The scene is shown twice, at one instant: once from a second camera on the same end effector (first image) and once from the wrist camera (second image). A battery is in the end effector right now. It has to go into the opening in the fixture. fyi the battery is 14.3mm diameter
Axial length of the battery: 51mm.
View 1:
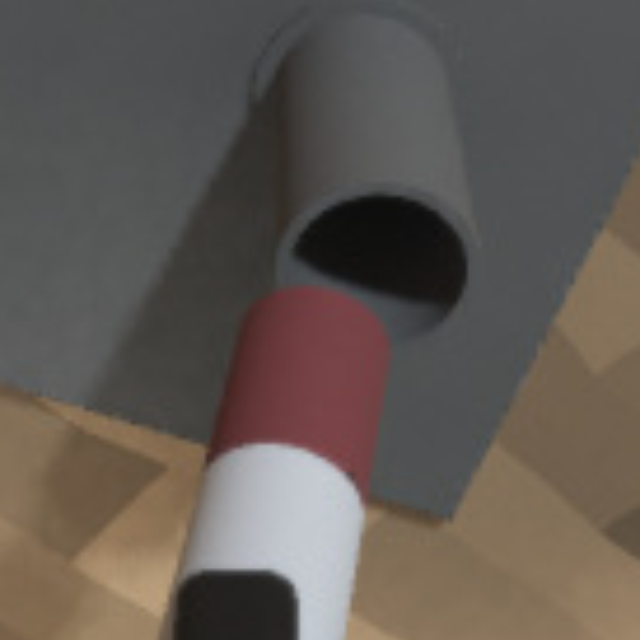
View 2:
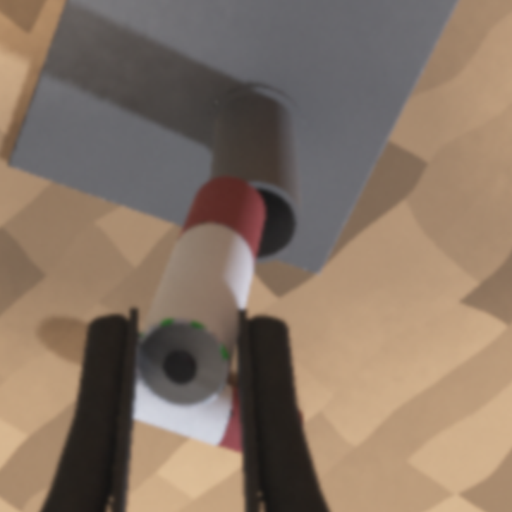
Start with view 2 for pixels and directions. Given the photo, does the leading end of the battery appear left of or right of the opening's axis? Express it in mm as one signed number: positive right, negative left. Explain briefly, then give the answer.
Leading end at (228, 209), opening at (254, 223)
Gap along the axis ≈ 4.1 mm
Pushed straight in, it lands at (229, 197)
Its miss has a component of 25.7 px left
Scale that way ≈ 4.96 px/mm
Offset = 25.7 / 4.96 = 5.2 mm
So: -5.2
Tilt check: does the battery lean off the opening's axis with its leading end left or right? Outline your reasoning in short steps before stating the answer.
Leading end at (228, 209)
50 mm back along its center line: (180, 364)
If it were straight, that would be at (217, 417)
The difference has a component of 37.9 px left
At about 6.85 px/mm, that's 37.9 / 6.85 = 5.5 mm
Its back end leans asin(5.5 / 50) = 6° that way, so its leading end points right
So: right
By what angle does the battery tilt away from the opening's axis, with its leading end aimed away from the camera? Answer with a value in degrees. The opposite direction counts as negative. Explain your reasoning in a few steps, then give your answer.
If it were straight, the battery would be seen about 36° from end-on
It's seen about 27° from end-on
Its back end leans 36 - 27 = 9° toward the camera, so its leading end points away from the camera
So: +9
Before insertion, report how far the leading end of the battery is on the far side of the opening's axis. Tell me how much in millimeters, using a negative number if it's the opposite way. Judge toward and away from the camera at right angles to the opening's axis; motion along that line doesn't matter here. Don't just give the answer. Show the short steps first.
View 2: leading end at (228, 209), opening at (254, 223)
View 1: leading end at (315, 342), opening at (378, 271)
Let g be the gap along the axis, d the offset away from view 2's camera, and s the offset to the right in view 2
s ≈ -5.2 mm
In view 2 it looks -2.4 mm out along the axis: 0.59 g + 0.8 d + 0.02 s = -2.4
In view 1 it looks -6.5 mm across the axis (right is positive): 0.99 d + 0.12 s = -6.5
Solving: g = 4.2 mm, d = -5.9 mm
So: -5.9
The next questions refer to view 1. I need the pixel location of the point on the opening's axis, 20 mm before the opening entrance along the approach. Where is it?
(391, 404)
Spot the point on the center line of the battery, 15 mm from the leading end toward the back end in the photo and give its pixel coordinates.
(289, 459)
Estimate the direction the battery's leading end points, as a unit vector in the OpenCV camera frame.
[0.16, -0.47, 0.87]
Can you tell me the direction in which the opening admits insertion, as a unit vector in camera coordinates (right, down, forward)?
[-0.01, -0.38, 0.93]
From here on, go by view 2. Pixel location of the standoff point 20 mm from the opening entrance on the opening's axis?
(253, 291)
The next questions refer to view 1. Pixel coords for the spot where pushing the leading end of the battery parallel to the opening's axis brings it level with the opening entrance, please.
(314, 317)
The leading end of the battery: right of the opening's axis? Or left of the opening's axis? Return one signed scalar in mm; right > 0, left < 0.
-6.4
